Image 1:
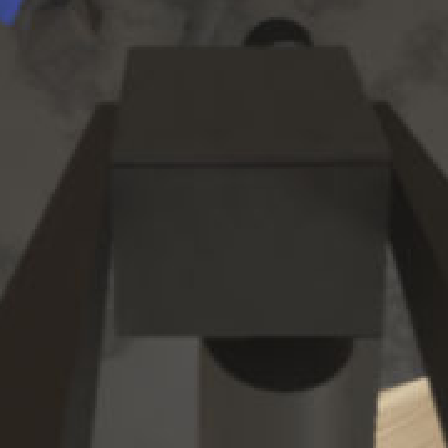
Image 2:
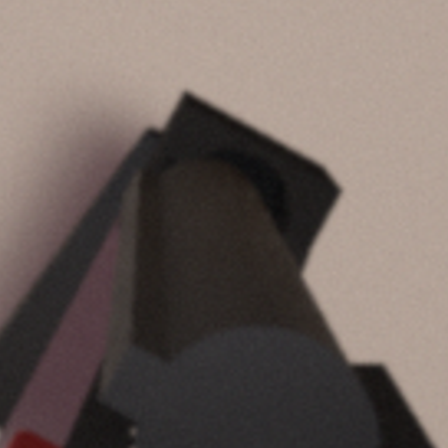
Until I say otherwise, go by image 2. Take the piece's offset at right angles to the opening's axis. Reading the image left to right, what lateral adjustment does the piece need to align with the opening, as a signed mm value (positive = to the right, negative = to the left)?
+6.7 mm
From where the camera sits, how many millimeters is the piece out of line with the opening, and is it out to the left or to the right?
6.7 mm, to the left
